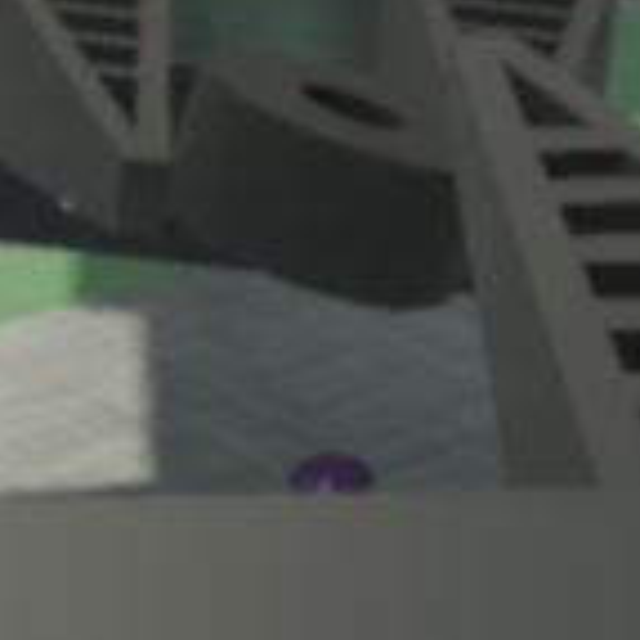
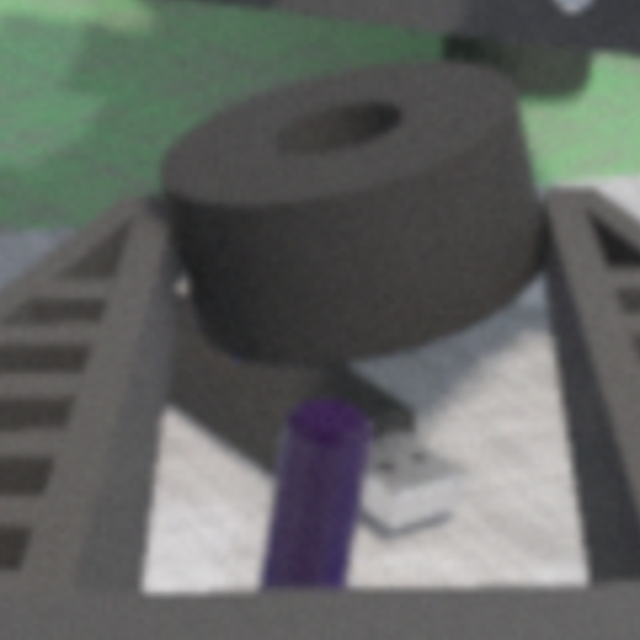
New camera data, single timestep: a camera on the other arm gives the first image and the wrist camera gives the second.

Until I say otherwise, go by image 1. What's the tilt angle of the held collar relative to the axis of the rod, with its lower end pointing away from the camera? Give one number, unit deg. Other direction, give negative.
-1
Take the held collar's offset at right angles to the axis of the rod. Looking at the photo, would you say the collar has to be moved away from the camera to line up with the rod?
No
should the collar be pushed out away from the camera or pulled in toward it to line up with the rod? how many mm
pulled in toward the camera, 8.8 mm
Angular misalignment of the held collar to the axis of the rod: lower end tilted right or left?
Left
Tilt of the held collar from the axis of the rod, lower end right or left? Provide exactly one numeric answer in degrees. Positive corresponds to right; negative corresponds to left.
-21
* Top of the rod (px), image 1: [331, 466]
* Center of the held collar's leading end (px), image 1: [305, 241]
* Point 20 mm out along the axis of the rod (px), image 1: [320, 204]
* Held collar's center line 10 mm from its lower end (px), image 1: [347, 120]
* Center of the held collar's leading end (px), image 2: [373, 283]
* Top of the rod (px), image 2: [331, 415]
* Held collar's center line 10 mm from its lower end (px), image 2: [341, 144]
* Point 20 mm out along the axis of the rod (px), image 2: [375, 155]
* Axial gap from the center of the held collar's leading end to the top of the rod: 1.43 cm
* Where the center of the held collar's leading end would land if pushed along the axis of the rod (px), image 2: [340, 476]
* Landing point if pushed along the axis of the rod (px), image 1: [313, 420]
